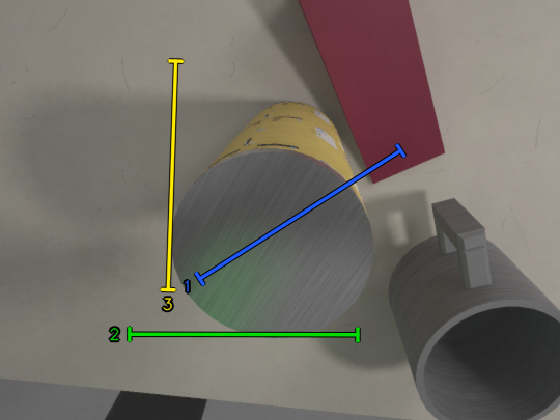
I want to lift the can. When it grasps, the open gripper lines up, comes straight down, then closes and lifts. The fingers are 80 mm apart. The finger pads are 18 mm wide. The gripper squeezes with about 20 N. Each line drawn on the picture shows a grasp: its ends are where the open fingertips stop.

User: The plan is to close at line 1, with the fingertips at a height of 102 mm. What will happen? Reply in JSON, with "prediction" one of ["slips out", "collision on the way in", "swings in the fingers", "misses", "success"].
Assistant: {"prediction": "success"}
